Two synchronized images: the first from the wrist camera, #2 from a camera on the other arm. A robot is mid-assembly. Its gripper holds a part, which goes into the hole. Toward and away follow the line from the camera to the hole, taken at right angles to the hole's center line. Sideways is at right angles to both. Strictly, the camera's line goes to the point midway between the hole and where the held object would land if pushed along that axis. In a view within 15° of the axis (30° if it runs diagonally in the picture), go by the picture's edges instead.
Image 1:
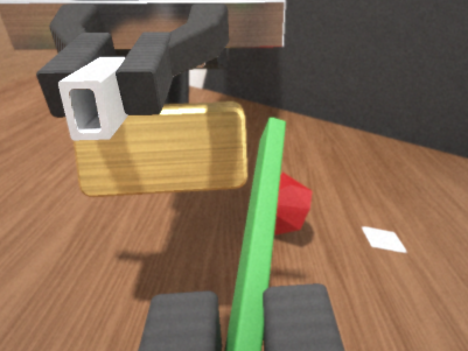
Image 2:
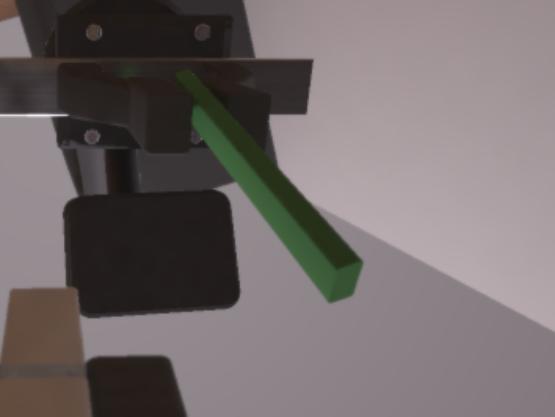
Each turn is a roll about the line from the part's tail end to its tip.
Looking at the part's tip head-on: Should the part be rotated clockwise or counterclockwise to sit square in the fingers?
Clockwise
